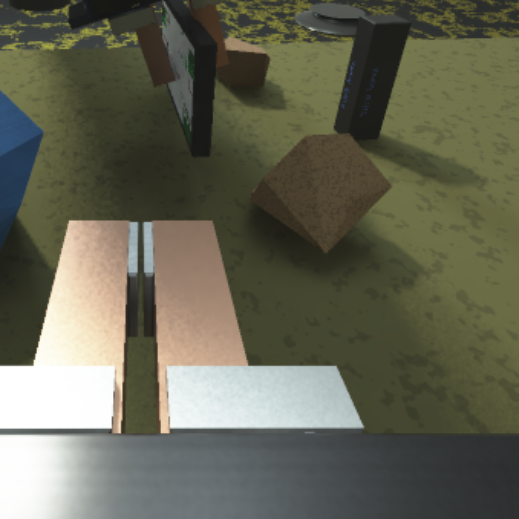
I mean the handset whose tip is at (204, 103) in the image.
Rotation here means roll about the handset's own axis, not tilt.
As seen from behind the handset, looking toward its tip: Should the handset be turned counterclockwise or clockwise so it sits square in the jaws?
clockwise
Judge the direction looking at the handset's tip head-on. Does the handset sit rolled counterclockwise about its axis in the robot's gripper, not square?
no
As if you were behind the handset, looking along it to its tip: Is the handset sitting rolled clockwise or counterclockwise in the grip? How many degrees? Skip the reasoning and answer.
counterclockwise, 18°
